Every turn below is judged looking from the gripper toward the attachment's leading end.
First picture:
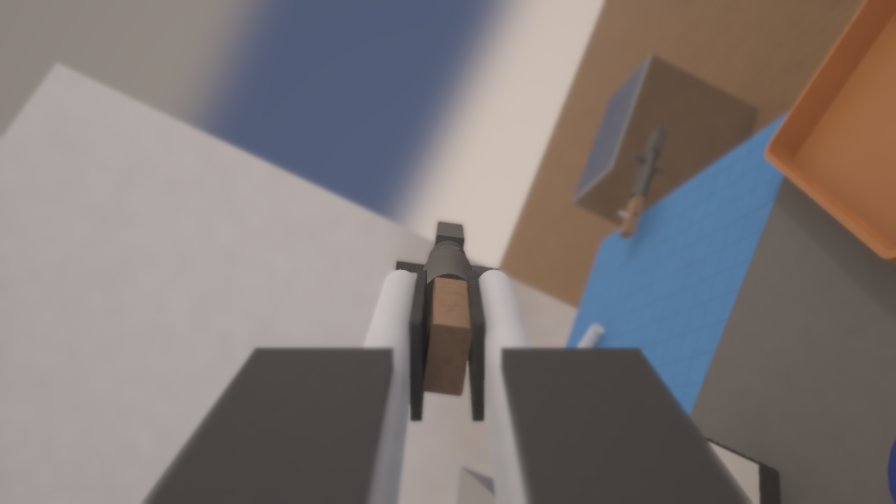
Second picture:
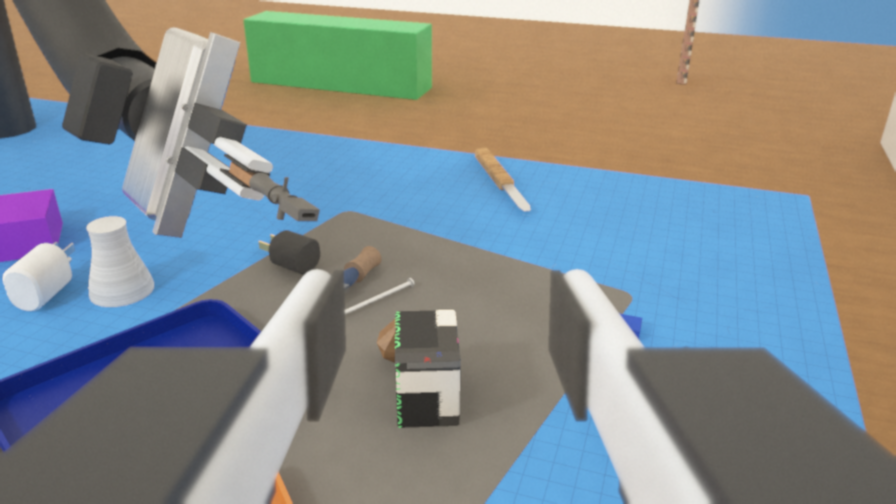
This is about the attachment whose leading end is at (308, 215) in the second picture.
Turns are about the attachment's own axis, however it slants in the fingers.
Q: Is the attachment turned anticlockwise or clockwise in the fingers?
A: clockwise
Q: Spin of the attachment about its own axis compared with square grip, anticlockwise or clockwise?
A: clockwise
